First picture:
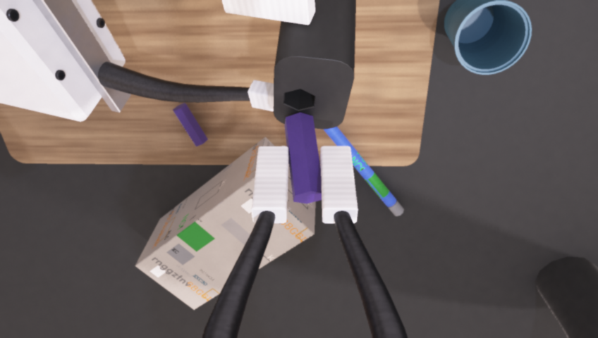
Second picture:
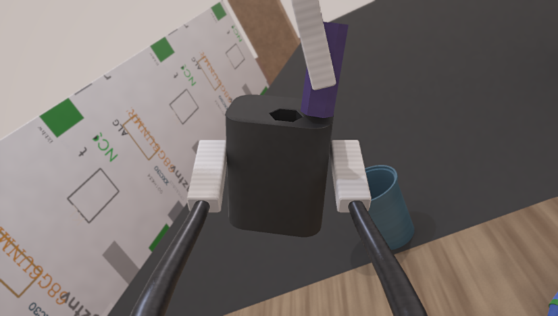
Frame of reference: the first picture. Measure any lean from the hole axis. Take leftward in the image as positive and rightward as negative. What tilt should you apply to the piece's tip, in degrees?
-11°

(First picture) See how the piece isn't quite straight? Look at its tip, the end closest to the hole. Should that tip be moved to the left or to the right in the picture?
Right

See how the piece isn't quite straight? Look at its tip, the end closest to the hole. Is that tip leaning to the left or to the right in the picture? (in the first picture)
Left

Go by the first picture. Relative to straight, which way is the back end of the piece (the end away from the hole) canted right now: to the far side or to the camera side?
Far side

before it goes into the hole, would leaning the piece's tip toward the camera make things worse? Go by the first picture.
yes

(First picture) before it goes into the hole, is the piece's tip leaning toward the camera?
yes

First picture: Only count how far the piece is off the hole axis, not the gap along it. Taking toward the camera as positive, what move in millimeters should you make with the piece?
11.4 mm
